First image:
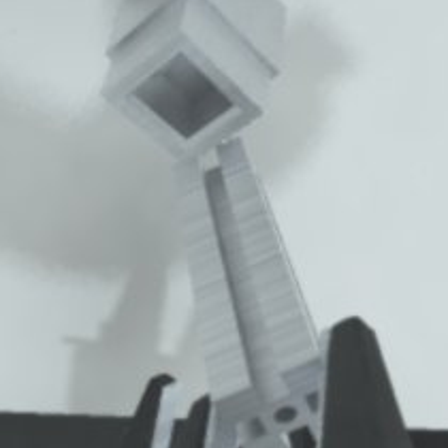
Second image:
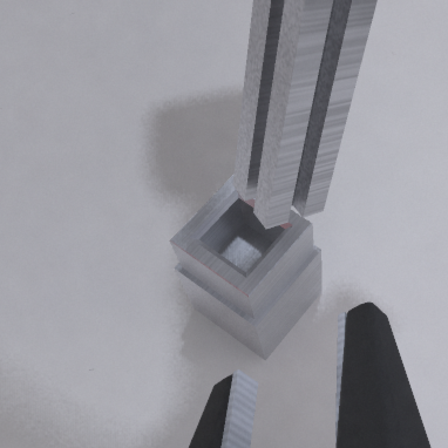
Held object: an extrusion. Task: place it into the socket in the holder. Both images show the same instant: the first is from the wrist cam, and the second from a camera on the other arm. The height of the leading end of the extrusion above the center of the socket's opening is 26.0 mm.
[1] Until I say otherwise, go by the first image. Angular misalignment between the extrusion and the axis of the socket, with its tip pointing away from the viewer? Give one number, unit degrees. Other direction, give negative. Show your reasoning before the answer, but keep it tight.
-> Tip at [221, 180]
50 mm back along its center line: [249, 282]
If it were straight, that would be at [197, 323]
The difference has a component of 39.8 px toward the viewer
At about 2.75 px/mm, that's 39.8 / 2.75 = 14.5 mm
Its rear end leans asin(14.5 / 50) = 17° that way, so its tip points away from the viewer
Answer: 17
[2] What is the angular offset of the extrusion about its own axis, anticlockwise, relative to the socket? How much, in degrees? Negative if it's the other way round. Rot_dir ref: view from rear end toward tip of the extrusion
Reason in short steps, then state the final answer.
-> Across its tip, its midline runs from [187, 194] to [254, 166]
Matched to the socket, that would run from [195, 204] to [246, 156]
So it's rolled about 21° clockwise
Answer: -21
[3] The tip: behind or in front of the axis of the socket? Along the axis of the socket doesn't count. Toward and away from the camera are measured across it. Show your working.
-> The first image: tip at [221, 180], socket at [183, 104]
The second image: tip at [278, 198], socket at [241, 231]
Let g be the gap along the axis, d the offset away from the first image's camera, and s the offset to the right in the first image
s ≈ 14.3 mm
In the first image it looks 16.9 mm out along the axis: 0.61 g + 0.79 d - 0.04 s = 16.9
In the second image it looks 7.2 mm out along the axis: 0.49 g - 0.83 d - 0.26 s = 7.2
Solving: g = 25.9 mm, d = 2.1 mm
Answer: behind
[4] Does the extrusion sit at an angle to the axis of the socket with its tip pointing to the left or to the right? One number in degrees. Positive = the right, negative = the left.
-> -10
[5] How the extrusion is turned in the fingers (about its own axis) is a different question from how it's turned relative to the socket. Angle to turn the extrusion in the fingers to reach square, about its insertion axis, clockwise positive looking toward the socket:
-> -21°
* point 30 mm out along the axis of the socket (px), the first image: [167, 172]
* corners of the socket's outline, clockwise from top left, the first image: [132, 99], [181, 60], [233, 109], [185, 144]
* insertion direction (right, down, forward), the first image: [0.00, -0.77, 0.64]
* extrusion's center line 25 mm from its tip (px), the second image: [290, 130]
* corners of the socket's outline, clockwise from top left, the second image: [237, 194], [284, 226], [245, 270], [198, 236]
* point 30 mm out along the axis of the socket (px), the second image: [229, 183]
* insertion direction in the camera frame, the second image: [-0.03, 0.40, 0.92]
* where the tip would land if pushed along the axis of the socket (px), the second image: [283, 238]
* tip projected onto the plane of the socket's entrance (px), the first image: [230, 122]
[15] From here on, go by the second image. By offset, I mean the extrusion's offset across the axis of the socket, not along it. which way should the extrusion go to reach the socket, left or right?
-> left
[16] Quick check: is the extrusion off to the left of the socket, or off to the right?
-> It's off to the right.
